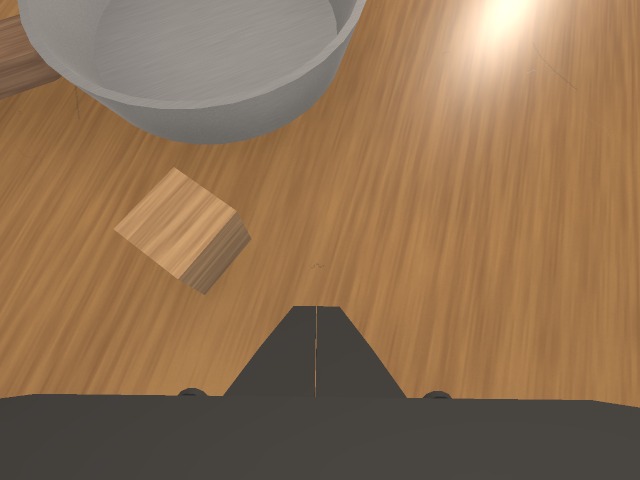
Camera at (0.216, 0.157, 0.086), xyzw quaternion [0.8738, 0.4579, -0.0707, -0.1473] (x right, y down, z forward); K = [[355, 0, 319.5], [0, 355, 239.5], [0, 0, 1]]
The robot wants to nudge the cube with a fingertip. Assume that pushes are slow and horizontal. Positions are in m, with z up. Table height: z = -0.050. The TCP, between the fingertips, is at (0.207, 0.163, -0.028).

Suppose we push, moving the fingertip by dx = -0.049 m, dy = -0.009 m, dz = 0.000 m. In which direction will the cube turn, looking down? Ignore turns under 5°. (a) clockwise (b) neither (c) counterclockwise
c

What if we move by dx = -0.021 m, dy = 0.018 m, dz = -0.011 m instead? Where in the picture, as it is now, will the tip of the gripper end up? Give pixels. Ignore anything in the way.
(324, 252)
